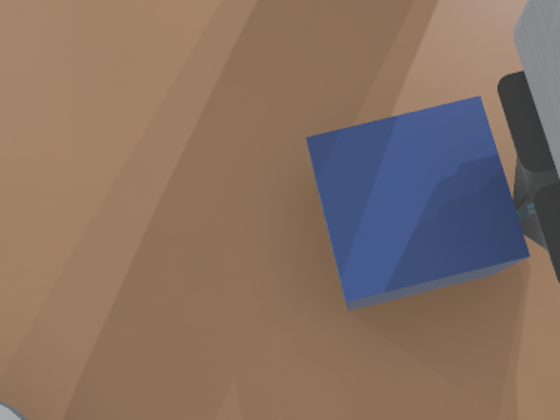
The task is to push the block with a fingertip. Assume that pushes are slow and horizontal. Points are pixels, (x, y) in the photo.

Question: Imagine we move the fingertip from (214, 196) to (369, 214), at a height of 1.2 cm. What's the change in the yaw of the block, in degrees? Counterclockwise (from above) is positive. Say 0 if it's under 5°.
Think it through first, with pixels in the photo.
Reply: In the photo, it goes mostly right.
The center of mass is at (408, 211). Projected to the push's height, it's at (405, 219).
The push's line passes through the center of mass.
Pushing right, through the center of mass, slides it with almost no turn.
Answer: 0
